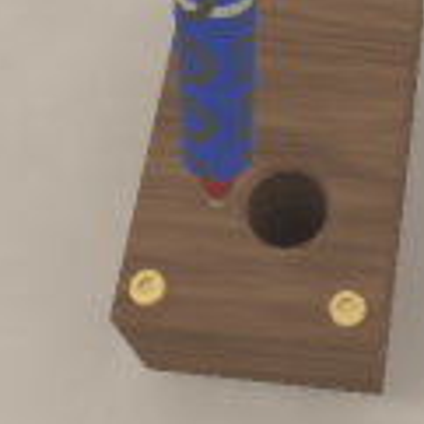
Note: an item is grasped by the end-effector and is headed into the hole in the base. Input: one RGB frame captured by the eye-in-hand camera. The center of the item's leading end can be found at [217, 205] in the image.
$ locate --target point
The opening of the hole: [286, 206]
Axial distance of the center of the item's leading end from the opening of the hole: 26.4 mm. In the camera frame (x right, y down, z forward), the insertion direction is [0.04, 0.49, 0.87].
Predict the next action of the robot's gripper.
Swing the item's back end 10.9 degrees left and 10.7 degrees toward the camera, pivoting on its bottom. Move the item 10.3 mm right and 7.4 mm away from the camera. Then push it straight in.
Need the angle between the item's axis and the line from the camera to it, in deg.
35.3 degrees
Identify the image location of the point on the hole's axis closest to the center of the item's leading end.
[270, 140]
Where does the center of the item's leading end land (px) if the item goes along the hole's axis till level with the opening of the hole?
[240, 265]
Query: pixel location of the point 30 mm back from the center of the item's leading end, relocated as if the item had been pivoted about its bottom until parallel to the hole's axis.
[182, 115]
